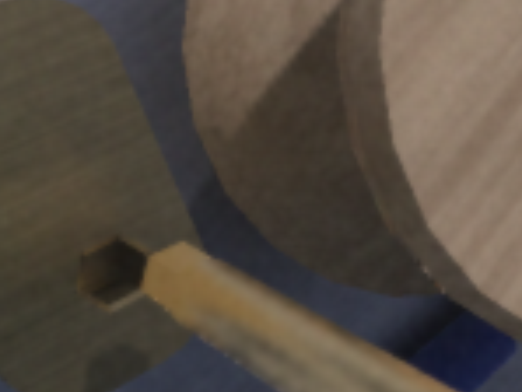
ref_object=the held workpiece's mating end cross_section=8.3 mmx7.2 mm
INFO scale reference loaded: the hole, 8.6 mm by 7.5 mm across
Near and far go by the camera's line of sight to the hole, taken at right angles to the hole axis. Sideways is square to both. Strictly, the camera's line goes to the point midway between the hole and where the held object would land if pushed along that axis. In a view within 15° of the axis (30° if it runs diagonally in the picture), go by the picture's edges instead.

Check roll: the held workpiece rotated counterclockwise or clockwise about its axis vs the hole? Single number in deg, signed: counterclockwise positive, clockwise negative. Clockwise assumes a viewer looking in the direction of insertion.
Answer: -4
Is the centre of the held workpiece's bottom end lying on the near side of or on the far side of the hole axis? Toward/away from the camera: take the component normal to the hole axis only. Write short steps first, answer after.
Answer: Tip at [173, 273], hole at [116, 272]
Gap along the axis ≈ 12.9 mm
Pushed straight in, it lands at [138, 260]
Its miss has a component of 13.6 px to the far side
Scale that way ≈ 7.58 px/mm
Offset = 13.6 / 7.58 = 1.8 mm
=> far side
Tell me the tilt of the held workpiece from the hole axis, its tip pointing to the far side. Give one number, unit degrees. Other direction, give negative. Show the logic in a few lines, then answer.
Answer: If it were straight, the held workpiece would be seen about 21° from end-on
It's seen about 25° from end-on
Its rear end leans 25 - 21 = 4° to the far side, so its tip points to the near side
=> -4
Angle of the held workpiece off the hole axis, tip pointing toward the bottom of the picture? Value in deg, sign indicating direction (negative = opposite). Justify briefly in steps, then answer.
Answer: Tip at [173, 273]
30 mm back along its center line: [277, 338]
If it were straight, that would be at [273, 311]
The difference has a component of 24.0 px toward the bottom of the picture
At about 10.05 px/mm, that's 24.0 / 10.05 = 2.4 mm
Its rear end leans asin(2.4 / 30) = 5° that way, so its tip points toward the top of the picture
=> -5
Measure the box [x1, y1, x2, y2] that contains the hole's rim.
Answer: [83, 241, 147, 304]
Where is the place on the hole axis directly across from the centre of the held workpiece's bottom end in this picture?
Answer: [150, 286]
